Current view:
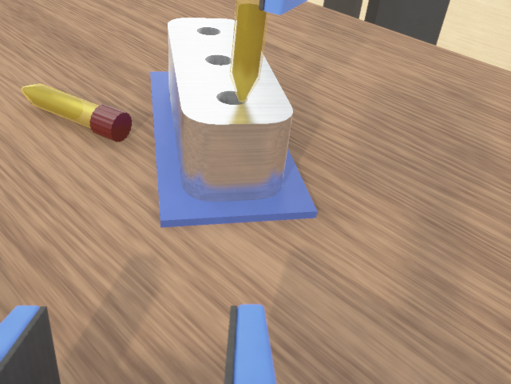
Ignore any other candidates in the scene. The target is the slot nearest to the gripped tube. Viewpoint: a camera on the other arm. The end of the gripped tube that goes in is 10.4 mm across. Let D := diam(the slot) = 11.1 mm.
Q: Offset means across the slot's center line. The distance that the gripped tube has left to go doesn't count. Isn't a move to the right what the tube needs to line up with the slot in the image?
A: No

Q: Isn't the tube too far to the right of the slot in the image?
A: Yes

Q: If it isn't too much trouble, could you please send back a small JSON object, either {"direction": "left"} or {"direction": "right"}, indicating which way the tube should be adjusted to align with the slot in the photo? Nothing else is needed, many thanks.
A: {"direction": "left"}

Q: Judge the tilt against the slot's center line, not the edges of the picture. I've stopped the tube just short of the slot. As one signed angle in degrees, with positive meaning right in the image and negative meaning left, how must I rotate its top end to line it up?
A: -1.8°

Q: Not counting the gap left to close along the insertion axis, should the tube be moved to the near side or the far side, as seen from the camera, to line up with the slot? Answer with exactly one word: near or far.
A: far

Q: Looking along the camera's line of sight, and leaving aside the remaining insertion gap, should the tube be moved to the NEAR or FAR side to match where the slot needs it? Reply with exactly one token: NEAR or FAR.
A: FAR

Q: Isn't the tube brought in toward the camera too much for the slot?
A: Yes
